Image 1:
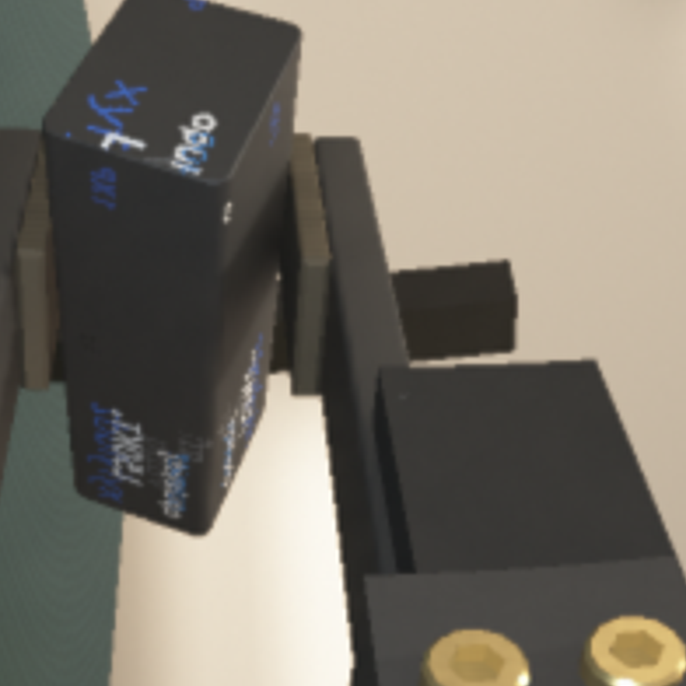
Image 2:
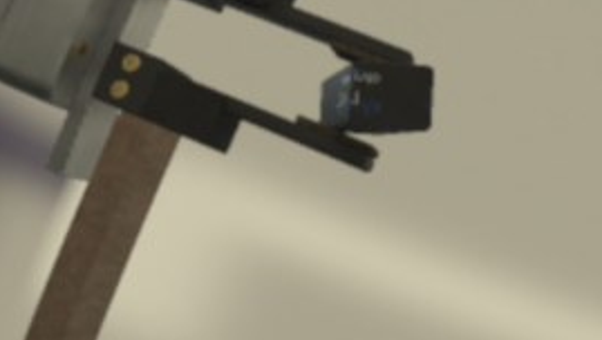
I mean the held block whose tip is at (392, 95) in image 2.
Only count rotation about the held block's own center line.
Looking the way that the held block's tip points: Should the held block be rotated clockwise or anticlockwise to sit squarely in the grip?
anticlockwise
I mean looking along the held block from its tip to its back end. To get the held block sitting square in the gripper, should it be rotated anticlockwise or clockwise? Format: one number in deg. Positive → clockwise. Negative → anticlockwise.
21
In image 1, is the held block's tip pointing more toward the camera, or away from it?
away
